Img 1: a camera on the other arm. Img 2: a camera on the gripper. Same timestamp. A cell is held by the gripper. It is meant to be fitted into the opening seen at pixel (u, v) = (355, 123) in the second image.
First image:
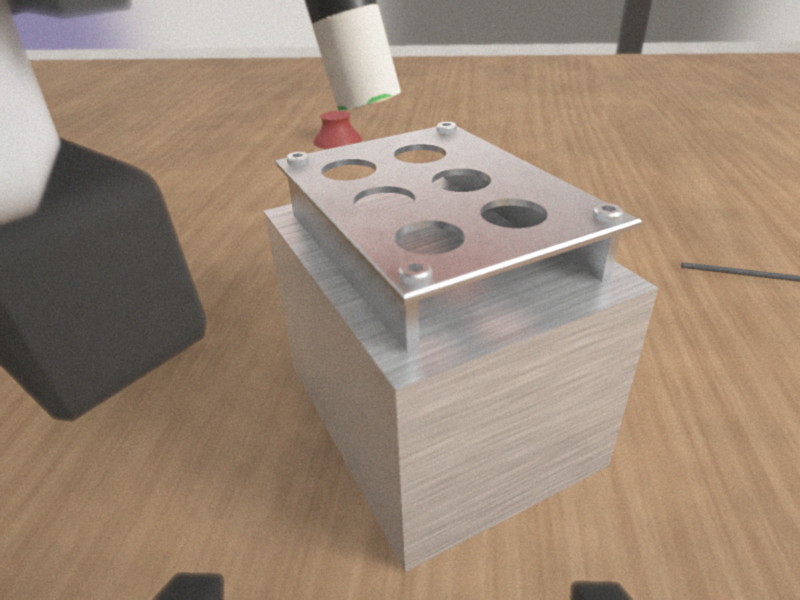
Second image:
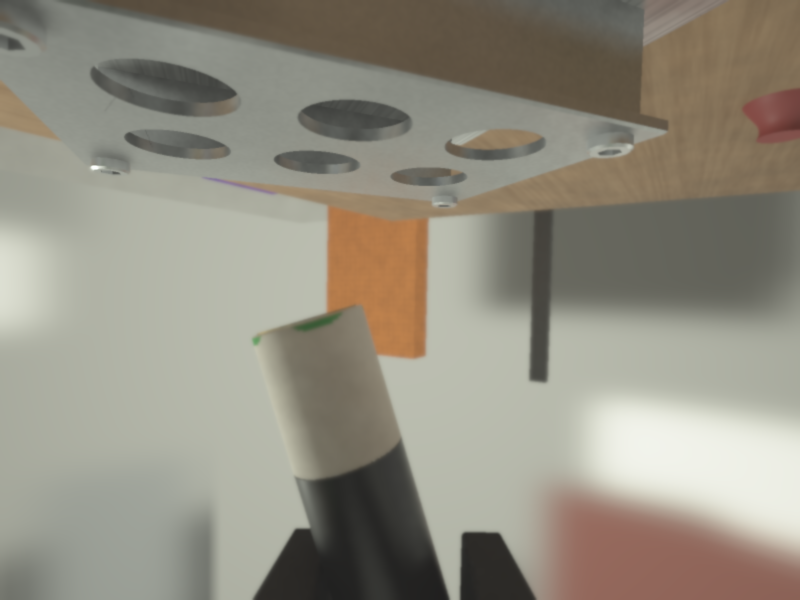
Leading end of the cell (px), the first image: (369, 102)
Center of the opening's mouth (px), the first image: (384, 198)
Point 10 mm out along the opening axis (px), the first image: (382, 162)
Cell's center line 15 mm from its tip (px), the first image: (348, 29)
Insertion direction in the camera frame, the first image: [0.03, 0.82, 0.57]
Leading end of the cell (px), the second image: (307, 318)
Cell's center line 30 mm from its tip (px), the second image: (374, 540)
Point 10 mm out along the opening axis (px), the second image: (354, 193)
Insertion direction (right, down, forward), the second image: [0.02, -1.00, -0.04]
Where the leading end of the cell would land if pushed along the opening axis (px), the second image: (309, 97)
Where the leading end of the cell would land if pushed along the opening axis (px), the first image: (376, 216)
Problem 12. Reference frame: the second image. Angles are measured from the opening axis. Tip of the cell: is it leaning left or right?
Left.
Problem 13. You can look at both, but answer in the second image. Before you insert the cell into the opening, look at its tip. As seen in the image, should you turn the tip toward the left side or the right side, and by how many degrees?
The right side, 17 degrees
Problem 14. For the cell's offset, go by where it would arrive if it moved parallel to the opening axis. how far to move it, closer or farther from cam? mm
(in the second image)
farther, 7.8 mm
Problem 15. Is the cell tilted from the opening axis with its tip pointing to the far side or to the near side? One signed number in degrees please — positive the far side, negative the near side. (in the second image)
3
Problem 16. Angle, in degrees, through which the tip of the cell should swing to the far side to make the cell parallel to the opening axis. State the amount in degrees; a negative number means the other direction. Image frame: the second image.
-3
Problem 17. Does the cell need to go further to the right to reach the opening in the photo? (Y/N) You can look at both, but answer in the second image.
Y
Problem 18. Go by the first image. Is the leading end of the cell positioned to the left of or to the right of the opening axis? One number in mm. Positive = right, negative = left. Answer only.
-2.2
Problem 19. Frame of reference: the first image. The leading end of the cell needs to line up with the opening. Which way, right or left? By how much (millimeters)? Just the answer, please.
Right, 2.2 mm
